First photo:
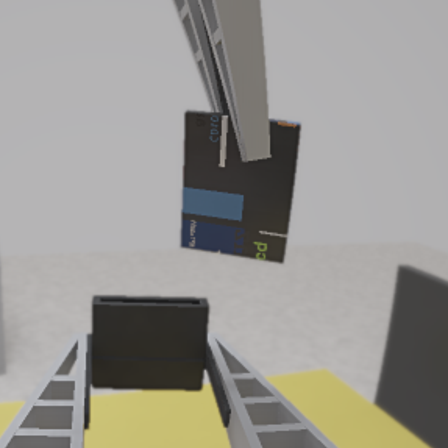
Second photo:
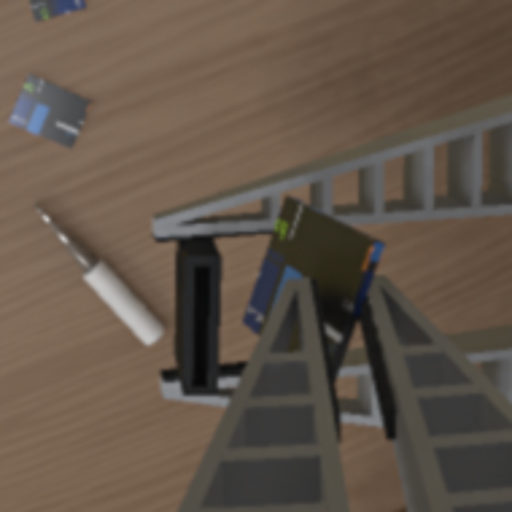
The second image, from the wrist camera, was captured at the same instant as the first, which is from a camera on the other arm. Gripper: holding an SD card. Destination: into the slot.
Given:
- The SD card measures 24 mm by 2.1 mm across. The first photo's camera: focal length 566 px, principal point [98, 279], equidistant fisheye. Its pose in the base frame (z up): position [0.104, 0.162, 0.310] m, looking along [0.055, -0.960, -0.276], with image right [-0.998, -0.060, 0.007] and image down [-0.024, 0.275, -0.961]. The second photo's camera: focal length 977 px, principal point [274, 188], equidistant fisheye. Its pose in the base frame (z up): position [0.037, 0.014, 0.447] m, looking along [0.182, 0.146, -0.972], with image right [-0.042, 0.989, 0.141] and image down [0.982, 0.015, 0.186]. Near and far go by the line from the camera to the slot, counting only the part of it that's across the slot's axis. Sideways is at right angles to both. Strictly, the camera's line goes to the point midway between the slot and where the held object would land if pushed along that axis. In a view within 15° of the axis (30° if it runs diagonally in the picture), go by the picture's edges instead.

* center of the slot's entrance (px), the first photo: [150, 300]
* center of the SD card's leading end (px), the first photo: [232, 254]
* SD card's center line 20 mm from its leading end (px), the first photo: [239, 171]
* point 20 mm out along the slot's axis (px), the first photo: [153, 221]
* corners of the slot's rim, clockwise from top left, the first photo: [101, 297], [199, 299], [200, 303], [100, 301]
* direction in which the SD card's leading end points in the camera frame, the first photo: [0.03, 0.85, 0.52]
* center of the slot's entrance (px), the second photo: [201, 327]
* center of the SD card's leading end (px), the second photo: [268, 260]
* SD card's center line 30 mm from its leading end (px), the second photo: [347, 313]
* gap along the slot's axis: 15.1 mm
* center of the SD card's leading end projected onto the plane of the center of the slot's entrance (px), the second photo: [255, 239]
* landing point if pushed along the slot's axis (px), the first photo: [227, 316]
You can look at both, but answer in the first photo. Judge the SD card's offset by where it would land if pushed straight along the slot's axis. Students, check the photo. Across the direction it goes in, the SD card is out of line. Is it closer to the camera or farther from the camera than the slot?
Closer
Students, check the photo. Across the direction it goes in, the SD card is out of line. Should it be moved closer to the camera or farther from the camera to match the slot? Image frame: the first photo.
Farther
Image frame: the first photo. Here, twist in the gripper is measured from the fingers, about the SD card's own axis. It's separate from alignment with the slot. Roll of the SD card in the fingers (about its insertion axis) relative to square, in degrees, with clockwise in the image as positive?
23.0°
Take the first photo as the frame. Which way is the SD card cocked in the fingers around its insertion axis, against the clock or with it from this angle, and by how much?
With the clock, 23.0°
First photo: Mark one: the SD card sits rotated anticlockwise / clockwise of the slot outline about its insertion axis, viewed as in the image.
clockwise
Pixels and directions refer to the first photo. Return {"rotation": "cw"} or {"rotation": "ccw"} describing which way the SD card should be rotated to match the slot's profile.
{"rotation": "ccw"}
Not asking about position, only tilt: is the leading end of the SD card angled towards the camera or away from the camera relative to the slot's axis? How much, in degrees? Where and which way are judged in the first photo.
away, 14.3°
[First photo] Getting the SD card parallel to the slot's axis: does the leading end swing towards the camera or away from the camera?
towards
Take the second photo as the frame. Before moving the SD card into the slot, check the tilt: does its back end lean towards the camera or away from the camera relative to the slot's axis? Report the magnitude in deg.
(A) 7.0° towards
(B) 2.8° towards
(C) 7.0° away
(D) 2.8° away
C
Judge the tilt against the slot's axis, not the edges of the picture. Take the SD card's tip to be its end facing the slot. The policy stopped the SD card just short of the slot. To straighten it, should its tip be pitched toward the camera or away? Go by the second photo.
Its tip should be pitched away from the camera.
